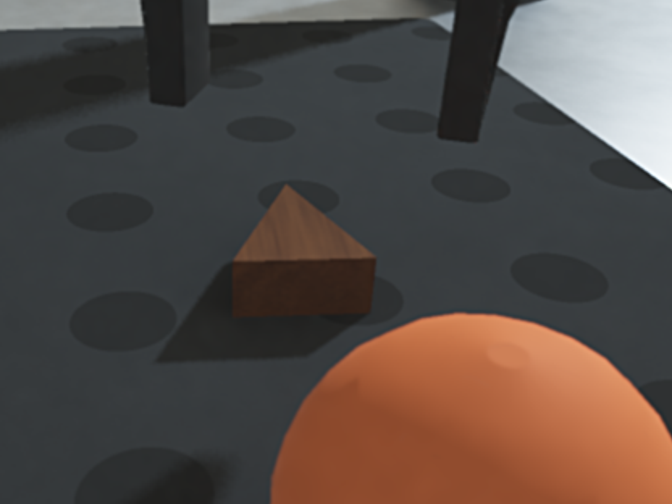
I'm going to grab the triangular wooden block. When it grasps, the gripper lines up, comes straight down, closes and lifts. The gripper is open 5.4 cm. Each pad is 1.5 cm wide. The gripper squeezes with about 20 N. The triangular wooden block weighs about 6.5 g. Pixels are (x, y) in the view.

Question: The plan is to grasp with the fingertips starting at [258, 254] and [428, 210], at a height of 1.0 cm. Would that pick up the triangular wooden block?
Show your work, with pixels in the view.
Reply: Way in: a finger hits the triangular wooden block at [273, 249].
Answer: No
